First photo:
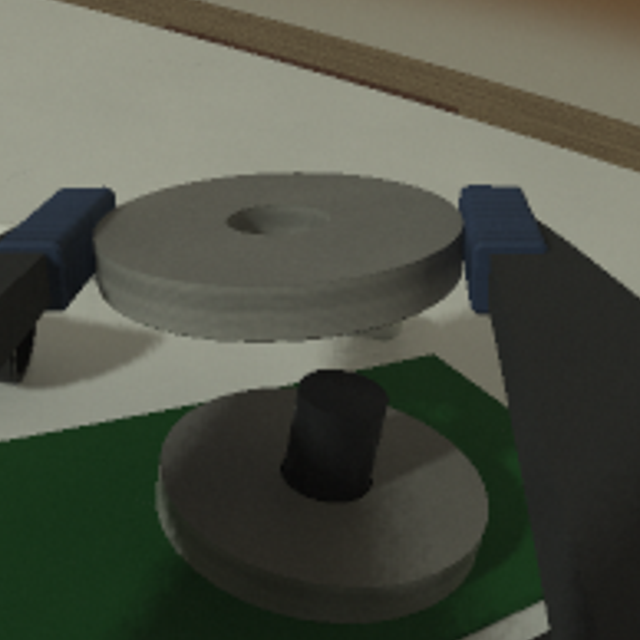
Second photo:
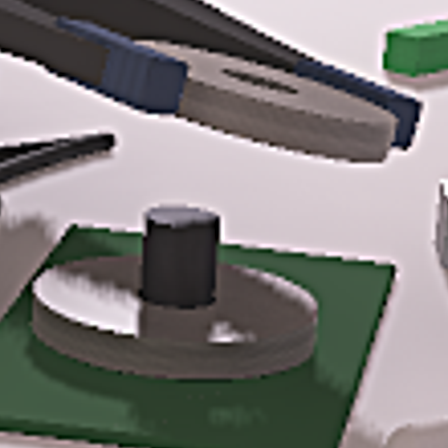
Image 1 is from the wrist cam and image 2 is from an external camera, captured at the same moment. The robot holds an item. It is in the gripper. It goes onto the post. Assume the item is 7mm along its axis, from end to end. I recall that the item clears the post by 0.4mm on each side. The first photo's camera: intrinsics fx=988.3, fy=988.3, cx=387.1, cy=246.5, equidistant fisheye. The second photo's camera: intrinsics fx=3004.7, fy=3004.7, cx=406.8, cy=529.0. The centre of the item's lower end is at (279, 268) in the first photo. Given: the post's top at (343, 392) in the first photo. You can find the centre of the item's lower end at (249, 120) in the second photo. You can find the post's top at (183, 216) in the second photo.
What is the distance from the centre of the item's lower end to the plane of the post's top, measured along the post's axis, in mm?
16

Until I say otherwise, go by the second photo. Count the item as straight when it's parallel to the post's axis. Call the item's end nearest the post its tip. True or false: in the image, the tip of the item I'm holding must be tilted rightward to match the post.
True

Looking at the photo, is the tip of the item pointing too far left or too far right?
It's pointing too far left.

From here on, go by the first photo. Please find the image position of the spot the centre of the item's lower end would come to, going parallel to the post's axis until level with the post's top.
(262, 370)

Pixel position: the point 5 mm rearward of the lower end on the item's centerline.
(278, 232)

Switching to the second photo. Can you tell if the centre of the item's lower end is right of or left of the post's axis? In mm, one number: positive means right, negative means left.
10

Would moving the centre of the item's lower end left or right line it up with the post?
Left

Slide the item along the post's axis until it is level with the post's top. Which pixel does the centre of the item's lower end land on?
(241, 211)

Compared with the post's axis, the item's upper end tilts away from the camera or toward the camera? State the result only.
Away

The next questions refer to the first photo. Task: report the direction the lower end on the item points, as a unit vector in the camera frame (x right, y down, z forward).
[0.00, 0.95, 0.32]

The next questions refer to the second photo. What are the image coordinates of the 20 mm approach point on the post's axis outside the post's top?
(192, 100)

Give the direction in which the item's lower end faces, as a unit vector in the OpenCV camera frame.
[-0.27, 0.93, 0.24]

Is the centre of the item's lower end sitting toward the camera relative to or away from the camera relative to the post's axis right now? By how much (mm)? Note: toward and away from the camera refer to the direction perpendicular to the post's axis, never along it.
7 mm away

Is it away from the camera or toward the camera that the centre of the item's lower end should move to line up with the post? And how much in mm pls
7 mm toward

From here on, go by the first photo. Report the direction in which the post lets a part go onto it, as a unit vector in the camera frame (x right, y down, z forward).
[-0.20, 0.91, 0.36]
